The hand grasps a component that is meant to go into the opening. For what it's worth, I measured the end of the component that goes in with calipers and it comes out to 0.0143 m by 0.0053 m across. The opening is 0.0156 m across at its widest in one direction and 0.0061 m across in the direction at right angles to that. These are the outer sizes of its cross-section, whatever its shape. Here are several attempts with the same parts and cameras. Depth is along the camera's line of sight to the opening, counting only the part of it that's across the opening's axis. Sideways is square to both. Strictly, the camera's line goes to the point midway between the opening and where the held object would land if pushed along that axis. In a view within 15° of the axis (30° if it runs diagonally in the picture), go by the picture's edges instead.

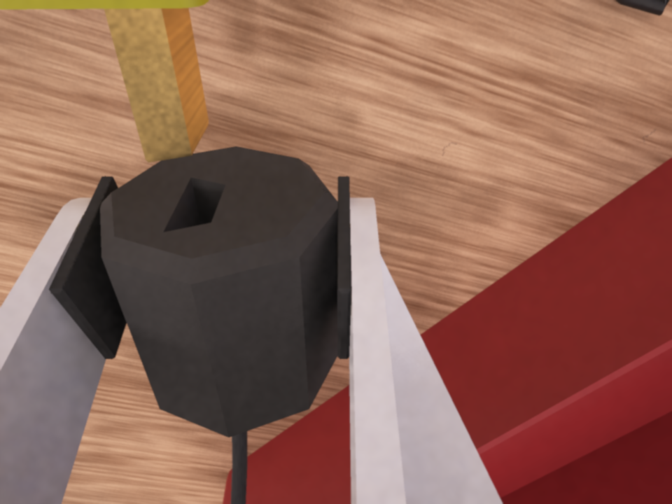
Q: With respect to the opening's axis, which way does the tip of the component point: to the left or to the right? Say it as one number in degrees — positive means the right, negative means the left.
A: 0

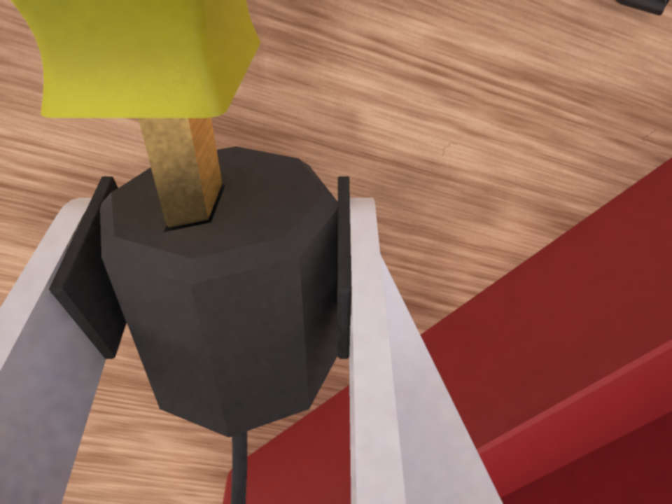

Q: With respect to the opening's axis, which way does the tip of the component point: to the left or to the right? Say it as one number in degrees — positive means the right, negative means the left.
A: 0

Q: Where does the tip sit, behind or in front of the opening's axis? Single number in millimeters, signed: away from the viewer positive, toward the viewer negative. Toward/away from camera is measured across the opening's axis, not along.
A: 0

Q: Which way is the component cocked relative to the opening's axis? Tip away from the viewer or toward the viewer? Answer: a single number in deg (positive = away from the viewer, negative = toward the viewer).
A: 0

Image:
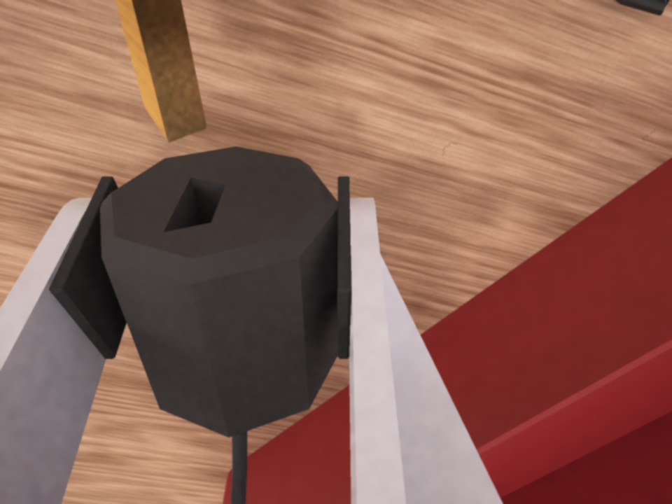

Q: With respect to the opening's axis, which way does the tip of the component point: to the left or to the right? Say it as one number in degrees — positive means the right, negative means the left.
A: 1

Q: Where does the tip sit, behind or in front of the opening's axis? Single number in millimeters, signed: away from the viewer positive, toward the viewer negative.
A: -2

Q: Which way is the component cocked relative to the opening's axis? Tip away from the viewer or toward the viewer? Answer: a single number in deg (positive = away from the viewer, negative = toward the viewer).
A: -2

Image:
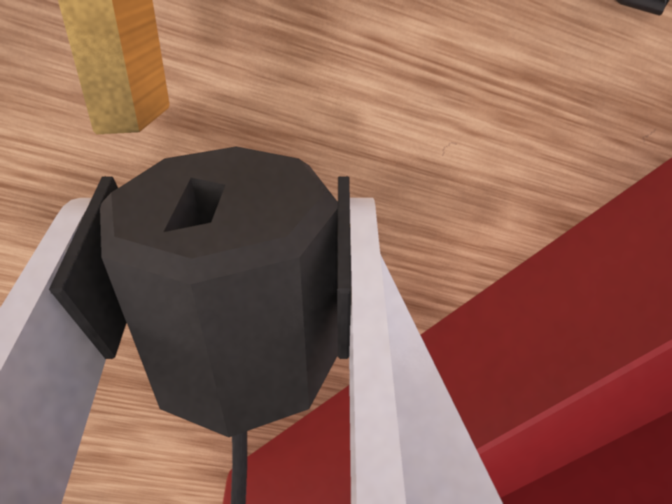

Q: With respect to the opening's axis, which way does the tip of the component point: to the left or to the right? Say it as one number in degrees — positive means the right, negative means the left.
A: -3

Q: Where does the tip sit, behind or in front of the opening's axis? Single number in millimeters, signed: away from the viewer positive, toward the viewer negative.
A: 7

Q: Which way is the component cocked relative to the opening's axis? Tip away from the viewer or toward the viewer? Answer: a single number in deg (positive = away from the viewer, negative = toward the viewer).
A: 0
